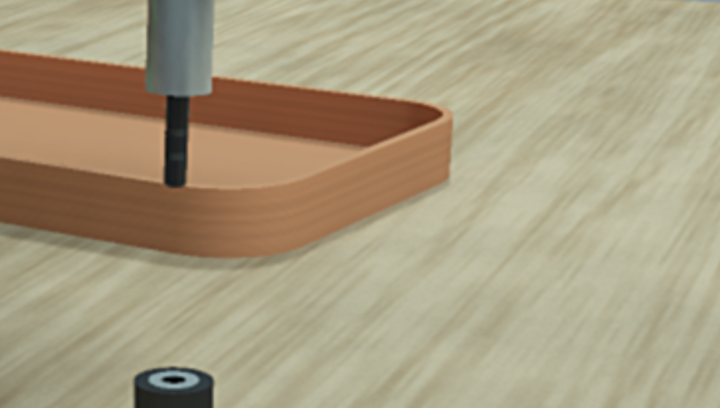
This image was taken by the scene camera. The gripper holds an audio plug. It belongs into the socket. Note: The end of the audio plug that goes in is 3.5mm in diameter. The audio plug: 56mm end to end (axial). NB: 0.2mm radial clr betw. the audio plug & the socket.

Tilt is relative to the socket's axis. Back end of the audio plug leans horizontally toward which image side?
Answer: Right
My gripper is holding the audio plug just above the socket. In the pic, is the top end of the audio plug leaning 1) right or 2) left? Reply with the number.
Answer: 1
